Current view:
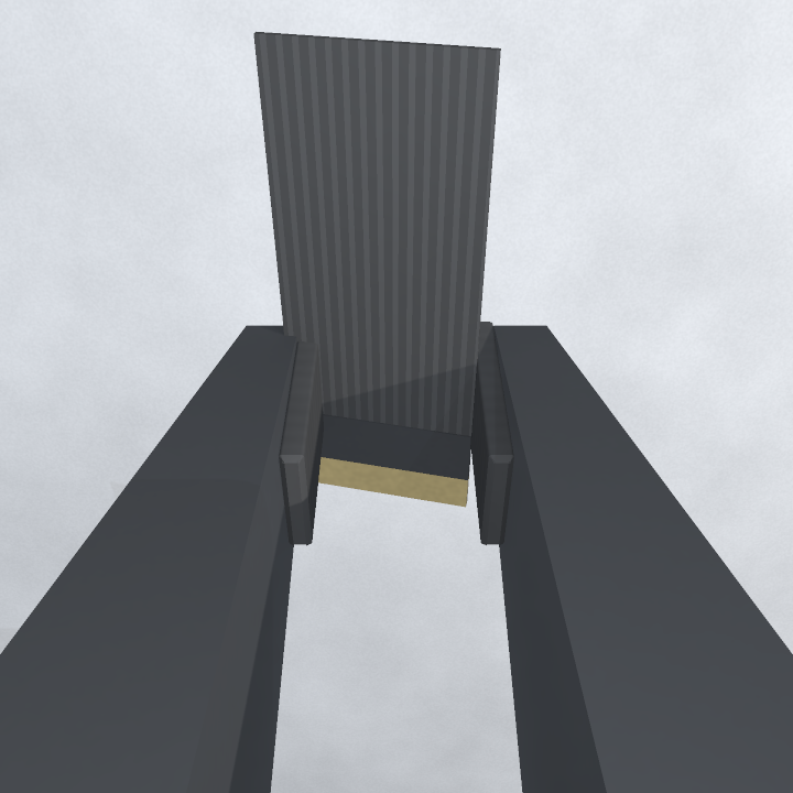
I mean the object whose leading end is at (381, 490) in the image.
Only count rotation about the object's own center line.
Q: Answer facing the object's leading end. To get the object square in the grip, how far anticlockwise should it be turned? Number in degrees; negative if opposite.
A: -12.9

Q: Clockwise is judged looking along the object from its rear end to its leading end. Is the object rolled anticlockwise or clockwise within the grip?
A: clockwise

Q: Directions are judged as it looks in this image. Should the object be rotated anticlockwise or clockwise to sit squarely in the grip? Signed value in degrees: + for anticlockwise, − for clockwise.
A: 12.9
